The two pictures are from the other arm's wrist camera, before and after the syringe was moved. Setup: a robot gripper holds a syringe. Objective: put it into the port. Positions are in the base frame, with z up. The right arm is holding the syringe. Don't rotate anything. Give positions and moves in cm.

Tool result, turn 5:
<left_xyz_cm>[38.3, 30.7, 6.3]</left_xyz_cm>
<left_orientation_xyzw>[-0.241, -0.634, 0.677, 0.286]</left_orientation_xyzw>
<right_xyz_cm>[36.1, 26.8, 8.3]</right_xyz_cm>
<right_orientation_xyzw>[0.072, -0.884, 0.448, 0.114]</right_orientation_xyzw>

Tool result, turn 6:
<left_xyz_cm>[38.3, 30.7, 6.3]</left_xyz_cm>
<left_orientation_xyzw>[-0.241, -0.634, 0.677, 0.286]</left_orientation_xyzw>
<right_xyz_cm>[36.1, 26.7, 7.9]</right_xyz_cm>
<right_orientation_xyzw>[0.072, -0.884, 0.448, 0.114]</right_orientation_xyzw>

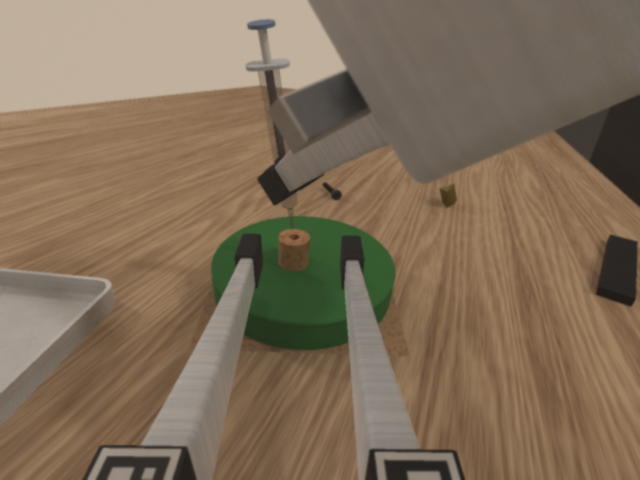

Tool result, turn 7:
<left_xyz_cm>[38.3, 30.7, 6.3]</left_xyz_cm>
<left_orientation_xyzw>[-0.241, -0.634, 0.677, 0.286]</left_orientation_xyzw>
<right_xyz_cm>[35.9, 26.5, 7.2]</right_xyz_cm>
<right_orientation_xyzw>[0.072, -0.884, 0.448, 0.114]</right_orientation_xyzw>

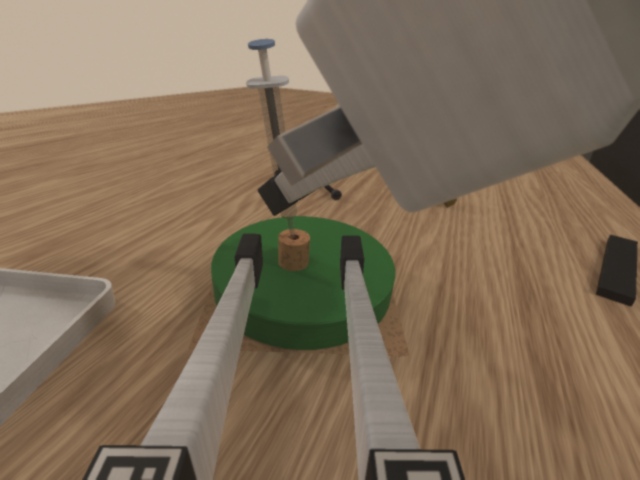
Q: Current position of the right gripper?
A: [35.9, 26.5, 7.2]
